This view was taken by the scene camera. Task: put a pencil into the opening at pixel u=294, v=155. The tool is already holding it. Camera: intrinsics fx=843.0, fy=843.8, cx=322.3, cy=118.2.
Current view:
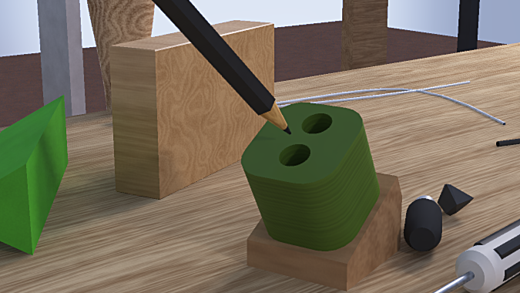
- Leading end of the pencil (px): (290, 133)
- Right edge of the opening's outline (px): (310, 149)
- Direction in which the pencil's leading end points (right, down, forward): [0.44, 0.53, 0.73]
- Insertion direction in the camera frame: [0.22, 0.76, 0.61]
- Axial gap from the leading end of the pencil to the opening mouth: 5 mm
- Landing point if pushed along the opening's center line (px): (293, 142)
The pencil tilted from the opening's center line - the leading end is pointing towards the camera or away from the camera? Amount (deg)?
Away, 10.8°
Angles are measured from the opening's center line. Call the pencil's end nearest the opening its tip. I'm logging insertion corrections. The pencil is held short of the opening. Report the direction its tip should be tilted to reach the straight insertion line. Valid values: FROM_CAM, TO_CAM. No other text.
TO_CAM
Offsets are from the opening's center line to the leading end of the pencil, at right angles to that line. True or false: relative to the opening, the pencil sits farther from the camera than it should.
True
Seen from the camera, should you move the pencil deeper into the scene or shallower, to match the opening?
Shallower
